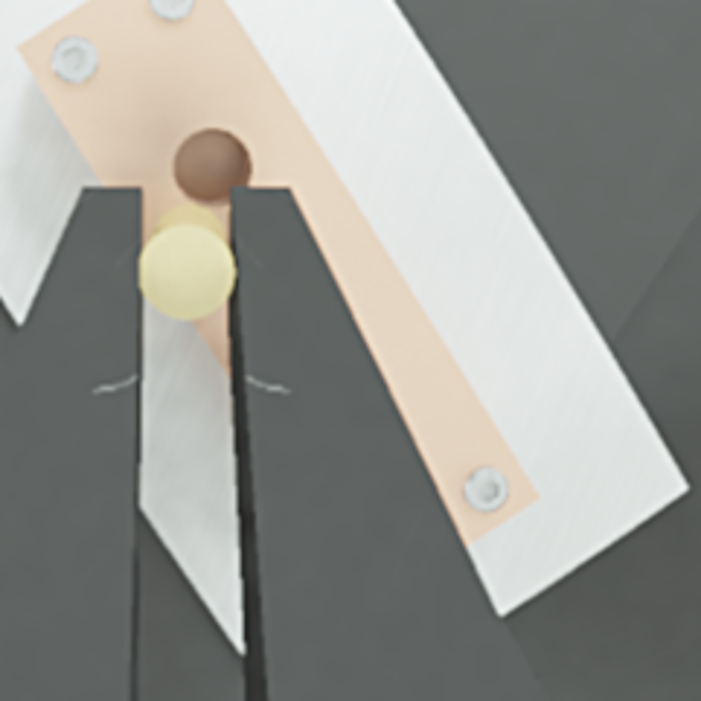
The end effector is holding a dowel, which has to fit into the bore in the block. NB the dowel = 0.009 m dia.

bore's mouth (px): (212, 168)
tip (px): (188, 241)
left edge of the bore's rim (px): (172, 168)
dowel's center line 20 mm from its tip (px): (187, 254)
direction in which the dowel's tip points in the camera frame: [0.02, -0.02, 1.00]
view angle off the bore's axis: 2 degrees
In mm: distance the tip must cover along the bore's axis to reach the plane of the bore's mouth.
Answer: Can't tell exactly from nearly end-on: about 0 to 12 mm. A look from the side would settle it.
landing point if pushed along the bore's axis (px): (188, 241)
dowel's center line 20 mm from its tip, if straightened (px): (191, 254)
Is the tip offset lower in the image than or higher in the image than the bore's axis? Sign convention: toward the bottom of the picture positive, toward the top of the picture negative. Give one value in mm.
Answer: 9.0
